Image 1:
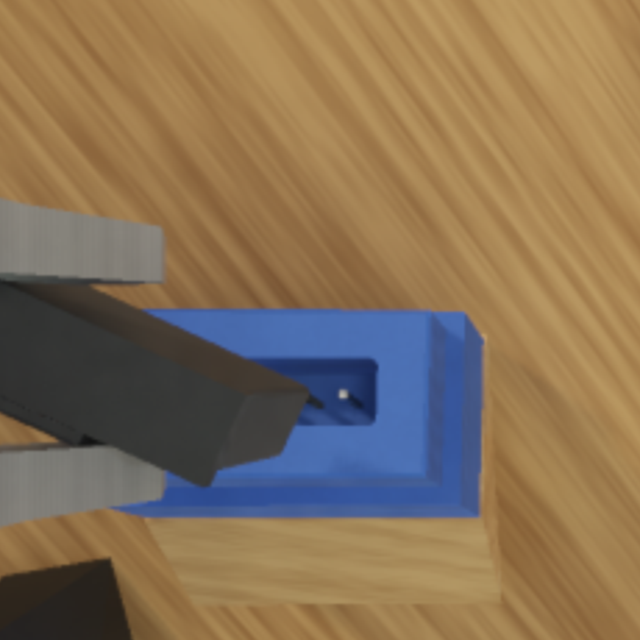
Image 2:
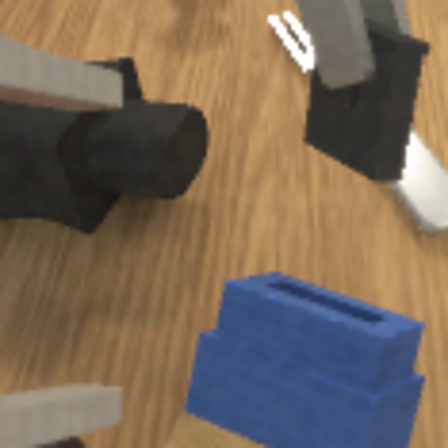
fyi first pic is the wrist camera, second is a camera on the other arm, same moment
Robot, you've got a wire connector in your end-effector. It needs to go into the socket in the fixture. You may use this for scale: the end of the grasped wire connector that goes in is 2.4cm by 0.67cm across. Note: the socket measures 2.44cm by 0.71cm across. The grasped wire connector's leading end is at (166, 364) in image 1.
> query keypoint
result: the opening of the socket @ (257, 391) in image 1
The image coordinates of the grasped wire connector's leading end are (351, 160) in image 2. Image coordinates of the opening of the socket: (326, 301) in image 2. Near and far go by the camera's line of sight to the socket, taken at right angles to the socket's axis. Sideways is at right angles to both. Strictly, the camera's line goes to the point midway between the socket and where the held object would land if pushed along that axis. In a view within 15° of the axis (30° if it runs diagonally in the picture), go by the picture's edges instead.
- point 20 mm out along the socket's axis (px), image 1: (198, 357)
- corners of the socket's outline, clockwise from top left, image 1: (138, 357), (378, 358), (375, 426), (134, 426)
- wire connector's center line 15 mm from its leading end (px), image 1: (105, 364)
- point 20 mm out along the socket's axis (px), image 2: (348, 201)
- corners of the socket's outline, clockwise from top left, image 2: (263, 285), (283, 280), (389, 318), (372, 323)
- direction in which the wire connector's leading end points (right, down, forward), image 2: [-0.19, 0.92, 0.35]
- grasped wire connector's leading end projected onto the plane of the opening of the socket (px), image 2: (320, 302)
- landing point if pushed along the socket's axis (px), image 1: (254, 410)
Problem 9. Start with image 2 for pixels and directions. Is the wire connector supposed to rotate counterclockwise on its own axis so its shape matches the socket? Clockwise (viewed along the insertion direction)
yes
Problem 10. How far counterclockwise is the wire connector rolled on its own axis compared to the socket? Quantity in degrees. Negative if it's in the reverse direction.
-25
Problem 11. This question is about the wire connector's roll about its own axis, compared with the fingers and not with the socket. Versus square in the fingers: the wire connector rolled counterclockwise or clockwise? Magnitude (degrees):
25° clockwise
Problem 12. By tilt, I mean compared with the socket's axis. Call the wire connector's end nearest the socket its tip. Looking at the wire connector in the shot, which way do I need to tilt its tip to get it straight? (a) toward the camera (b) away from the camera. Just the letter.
a
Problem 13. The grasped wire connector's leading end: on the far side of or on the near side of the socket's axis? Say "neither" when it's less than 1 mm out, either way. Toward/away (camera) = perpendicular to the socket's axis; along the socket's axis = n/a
near side
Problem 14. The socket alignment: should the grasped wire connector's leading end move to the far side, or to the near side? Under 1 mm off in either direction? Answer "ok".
far side
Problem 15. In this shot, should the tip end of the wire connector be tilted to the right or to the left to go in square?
It should be tilted to the left.
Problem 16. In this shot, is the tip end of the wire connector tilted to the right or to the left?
It's tilted to the right.
